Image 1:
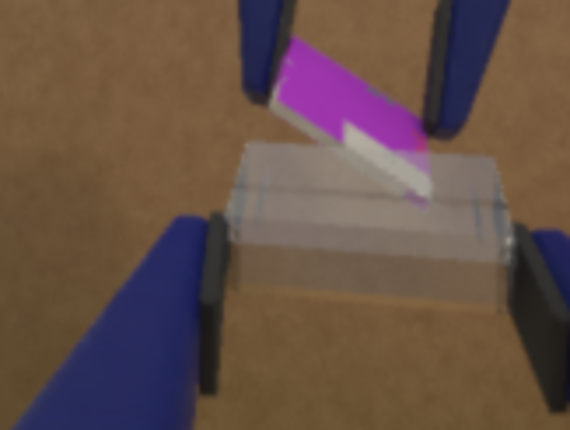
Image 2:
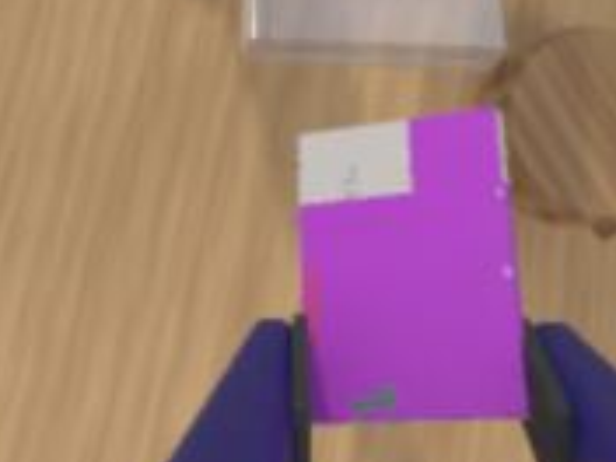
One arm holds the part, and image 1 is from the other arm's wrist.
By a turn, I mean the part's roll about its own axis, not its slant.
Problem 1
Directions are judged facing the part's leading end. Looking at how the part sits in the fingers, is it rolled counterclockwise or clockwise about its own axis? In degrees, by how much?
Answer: Clockwise, 24°

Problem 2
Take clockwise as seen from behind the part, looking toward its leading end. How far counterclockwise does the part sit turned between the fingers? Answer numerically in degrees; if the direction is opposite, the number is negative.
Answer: +24

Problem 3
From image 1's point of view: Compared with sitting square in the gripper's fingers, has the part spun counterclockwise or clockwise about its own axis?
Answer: Clockwise

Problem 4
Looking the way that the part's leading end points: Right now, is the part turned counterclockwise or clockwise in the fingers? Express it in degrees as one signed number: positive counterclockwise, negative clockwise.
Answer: +24
